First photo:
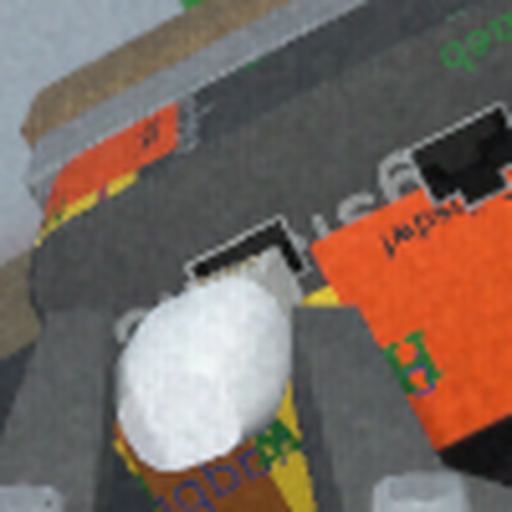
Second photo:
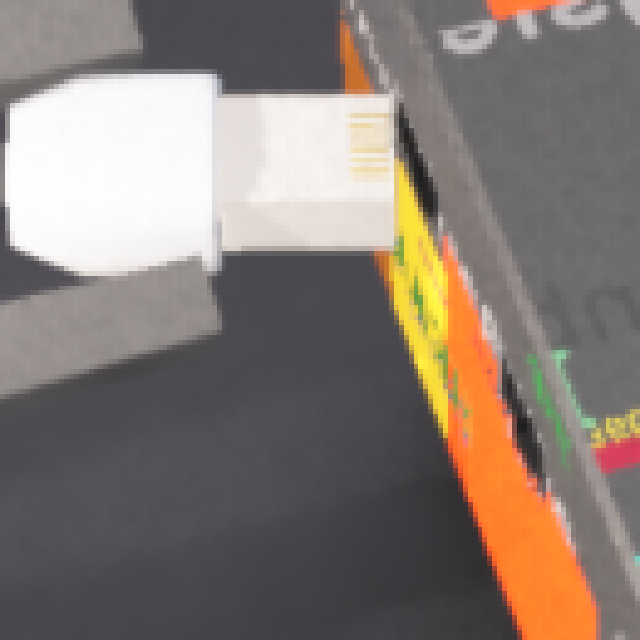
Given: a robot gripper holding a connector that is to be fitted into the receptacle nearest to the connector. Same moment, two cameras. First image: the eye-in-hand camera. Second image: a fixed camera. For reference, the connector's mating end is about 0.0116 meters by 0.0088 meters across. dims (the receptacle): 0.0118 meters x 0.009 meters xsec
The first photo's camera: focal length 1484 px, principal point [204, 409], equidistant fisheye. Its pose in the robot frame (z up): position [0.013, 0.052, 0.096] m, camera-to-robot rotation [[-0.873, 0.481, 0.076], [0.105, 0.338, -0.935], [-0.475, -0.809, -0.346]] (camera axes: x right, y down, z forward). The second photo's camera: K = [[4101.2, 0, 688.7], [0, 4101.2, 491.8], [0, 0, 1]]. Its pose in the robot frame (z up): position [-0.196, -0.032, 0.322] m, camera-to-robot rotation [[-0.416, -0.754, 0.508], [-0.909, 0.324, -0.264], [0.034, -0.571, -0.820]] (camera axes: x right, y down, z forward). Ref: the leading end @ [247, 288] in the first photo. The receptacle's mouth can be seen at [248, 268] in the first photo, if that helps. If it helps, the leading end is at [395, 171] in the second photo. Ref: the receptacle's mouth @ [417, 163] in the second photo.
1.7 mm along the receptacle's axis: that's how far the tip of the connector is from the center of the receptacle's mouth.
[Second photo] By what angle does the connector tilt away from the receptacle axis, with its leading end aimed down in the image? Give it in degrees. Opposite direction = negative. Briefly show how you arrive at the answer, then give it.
Leading end at [395, 171]
30 mm back along its center line: [44, 175]
If it were straight, that would be at [56, 255]
The difference has a component of 81.0 px up in the image
At about 11.81 px/mm, that's 81.0 / 11.81 = 6.9 mm
Its back end leans asin(6.9 / 30) = 13° that way, so its leading end points down in the image
Final answer: 13
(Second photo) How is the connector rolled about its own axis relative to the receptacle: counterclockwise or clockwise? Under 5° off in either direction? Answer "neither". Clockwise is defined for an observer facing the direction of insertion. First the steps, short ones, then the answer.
Across its leading end, its midline runs from [393, 119] to [397, 223]
Matched to the receptacle, that would run from [393, 119] to [397, 223]
So it's rolled about 0°
Final answer: neither
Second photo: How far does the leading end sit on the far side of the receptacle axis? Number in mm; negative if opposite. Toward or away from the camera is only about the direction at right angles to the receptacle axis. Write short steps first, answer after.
The second photo: leading end at [395, 171], receptacle at [417, 163]
The first photo: leading end at [247, 288], receptacle at [248, 268]
Let g be the gap along the axis, d the offset away from the second photo's camera, and s the offset downward in the second photo
s ≈ 0.2 mm
In the second photo it looks 2.0 mm out along the axis: 0.98 g + 0.17 d = 2.0
In the first photo it looks 2.3 mm out along the axis: 0.29 g + 0.89 d + 0.34 s = 2.3
Solving: g = 1.7 mm, d = 2.0 mm
Final answer: 2.0
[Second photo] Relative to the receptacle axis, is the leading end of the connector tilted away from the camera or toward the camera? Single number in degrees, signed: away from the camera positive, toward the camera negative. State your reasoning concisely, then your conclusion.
If it were straight, the connector would be seen about 80° from end-on
It's seen about 89° from end-on
Its back end leans 89 - 80 = 9° away from the camera, so its leading end points toward the camera
Final answer: -9
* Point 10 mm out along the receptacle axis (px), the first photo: [252, 294]
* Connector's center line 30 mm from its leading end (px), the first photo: [185, 409]
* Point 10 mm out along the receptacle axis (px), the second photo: [305, 191]
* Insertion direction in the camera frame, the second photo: [0.94, -0.25, 0.22]
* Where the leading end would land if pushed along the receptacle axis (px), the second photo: [414, 166]
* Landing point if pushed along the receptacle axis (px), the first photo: [246, 283]
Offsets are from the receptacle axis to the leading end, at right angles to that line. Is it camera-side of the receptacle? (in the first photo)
No.
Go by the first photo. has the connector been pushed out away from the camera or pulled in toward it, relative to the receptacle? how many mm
pushed out away from the camera, 1.9 mm
